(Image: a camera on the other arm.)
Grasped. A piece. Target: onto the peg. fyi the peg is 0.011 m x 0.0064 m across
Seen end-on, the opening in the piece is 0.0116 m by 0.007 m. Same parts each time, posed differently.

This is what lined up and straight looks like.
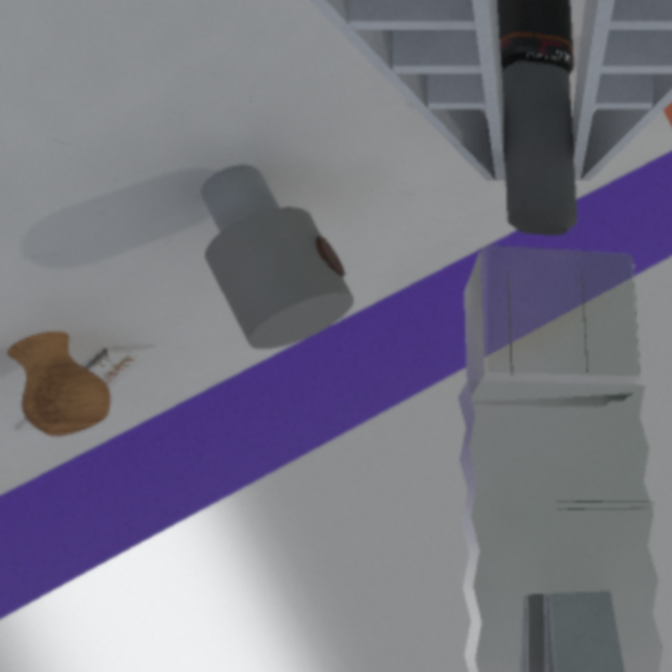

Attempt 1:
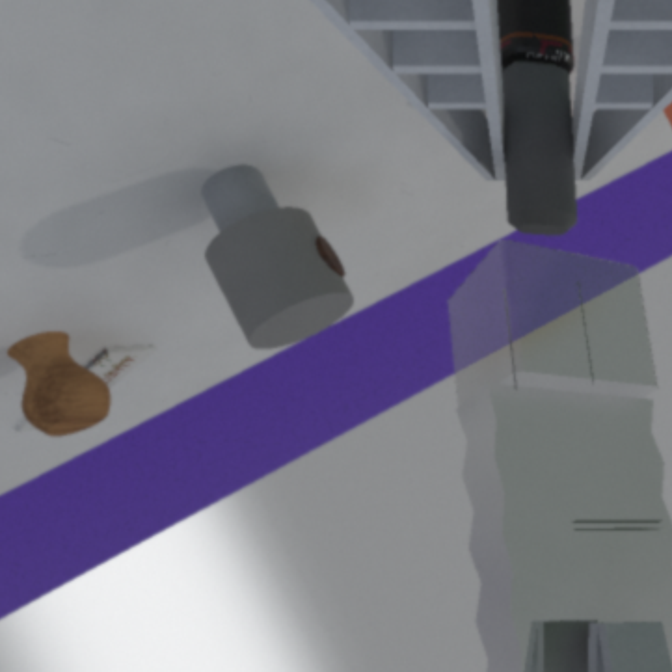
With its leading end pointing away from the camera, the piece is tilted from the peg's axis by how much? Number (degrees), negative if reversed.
6
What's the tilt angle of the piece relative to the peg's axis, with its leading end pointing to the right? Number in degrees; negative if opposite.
-4
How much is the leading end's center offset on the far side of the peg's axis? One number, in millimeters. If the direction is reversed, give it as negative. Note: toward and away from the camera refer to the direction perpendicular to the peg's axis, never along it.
-6.0
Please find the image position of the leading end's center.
(541,284)
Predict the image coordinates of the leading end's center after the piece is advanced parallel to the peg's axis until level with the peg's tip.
(538,210)
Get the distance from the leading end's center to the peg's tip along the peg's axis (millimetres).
11.3 mm
